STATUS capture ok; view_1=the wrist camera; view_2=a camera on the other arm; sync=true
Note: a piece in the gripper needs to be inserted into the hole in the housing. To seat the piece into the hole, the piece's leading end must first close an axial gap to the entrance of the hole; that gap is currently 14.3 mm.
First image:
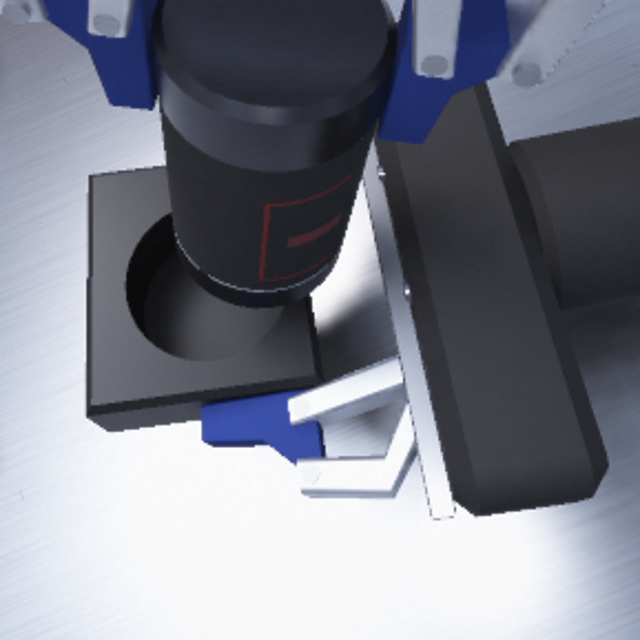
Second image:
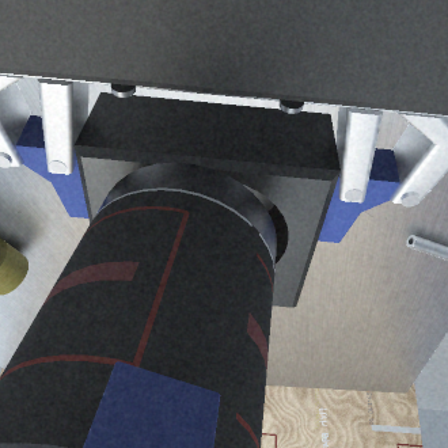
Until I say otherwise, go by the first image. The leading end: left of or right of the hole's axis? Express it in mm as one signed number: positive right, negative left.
16.2
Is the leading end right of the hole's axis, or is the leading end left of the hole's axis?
Right
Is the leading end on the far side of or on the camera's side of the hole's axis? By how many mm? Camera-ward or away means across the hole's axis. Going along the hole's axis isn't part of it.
Far side, 3.0 mm
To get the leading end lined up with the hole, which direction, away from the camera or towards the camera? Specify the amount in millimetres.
Towards, 3.0 mm
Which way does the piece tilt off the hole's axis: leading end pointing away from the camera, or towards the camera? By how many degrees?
Towards, 4°
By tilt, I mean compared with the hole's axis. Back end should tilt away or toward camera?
toward
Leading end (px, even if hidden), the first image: [259, 231]
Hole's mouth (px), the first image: [207, 276]
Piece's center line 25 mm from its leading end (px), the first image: [263, 180]
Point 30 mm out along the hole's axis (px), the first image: [192, 234]
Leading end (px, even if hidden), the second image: [189, 234]
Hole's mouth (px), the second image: [211, 237]
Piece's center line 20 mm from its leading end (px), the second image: [170, 293]
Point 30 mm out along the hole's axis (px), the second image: [201, 324]
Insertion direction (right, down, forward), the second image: [0.08, -0.72, 0.69]
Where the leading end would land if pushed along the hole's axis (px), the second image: [195, 196]
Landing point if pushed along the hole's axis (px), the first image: [262, 250]
